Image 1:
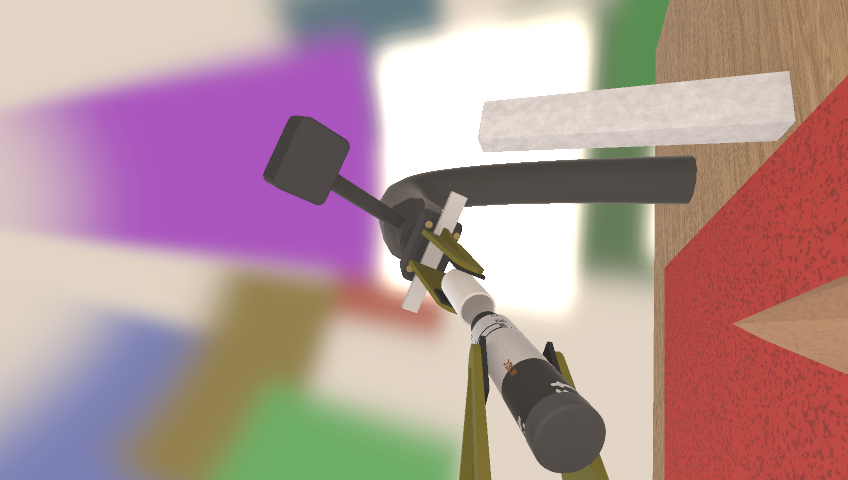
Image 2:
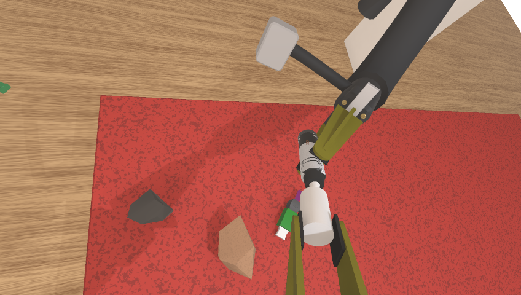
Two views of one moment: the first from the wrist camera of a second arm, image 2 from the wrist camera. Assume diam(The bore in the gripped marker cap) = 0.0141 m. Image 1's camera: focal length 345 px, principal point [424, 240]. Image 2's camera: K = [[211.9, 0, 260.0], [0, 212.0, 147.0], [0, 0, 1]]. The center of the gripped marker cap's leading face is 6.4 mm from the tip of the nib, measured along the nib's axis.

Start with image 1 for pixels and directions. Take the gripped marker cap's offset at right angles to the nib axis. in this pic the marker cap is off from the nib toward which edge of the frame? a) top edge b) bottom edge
a
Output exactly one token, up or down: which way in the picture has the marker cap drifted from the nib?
up
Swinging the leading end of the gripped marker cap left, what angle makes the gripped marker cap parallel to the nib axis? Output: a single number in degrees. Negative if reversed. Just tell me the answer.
+5
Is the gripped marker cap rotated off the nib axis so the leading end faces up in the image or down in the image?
down
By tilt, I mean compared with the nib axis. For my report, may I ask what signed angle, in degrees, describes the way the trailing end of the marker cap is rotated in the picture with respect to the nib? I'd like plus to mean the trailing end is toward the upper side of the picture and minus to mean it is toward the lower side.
+7°
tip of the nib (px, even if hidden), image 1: [482, 321]
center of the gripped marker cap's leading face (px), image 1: [477, 309]
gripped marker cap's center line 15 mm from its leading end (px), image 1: [465, 294]
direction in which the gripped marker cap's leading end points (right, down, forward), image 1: [0.21, 0.28, -0.94]
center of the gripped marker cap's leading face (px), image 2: [313, 197]
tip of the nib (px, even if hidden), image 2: [315, 190]
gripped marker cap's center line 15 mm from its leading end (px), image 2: [315, 215]
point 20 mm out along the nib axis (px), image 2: [319, 217]
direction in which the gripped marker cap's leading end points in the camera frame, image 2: [0.17, -0.44, 0.88]
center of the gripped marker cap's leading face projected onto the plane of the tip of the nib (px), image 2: [312, 189]
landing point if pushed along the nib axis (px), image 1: [482, 315]
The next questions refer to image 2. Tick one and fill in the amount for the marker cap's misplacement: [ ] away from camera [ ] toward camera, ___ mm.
Toward camera, 1.6 mm
